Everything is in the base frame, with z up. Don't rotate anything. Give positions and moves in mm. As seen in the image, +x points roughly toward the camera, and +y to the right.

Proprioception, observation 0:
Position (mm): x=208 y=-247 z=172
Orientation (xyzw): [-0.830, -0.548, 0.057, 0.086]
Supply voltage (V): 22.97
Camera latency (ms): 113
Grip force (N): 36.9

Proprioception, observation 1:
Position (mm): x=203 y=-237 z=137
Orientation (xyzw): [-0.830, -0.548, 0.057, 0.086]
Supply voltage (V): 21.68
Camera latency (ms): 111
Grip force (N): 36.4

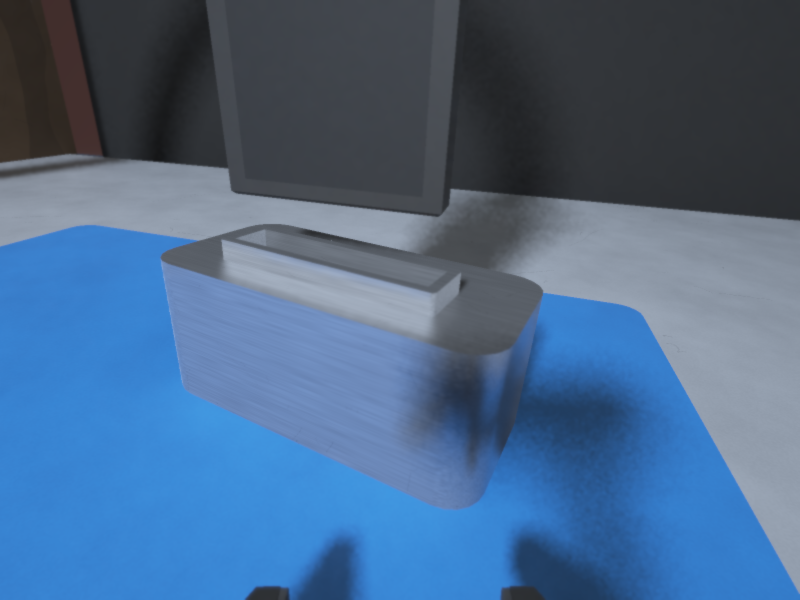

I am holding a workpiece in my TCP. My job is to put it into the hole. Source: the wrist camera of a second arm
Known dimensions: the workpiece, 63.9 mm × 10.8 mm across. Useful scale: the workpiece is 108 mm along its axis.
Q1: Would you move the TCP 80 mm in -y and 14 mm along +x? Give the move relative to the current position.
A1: x=14 y=-80 z=0
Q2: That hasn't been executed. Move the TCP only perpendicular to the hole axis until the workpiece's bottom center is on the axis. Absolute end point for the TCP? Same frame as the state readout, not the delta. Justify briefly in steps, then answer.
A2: Now at x=203 y=-237 z=137
Move by x=5 y=0 z=0
x: 203 + 5 = 208
y: -237 + 0 = -237
z: 137 + 0 = 137
So: x=208 y=-237 z=137
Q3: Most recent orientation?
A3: [-0.830, -0.548, 0.057, 0.086]
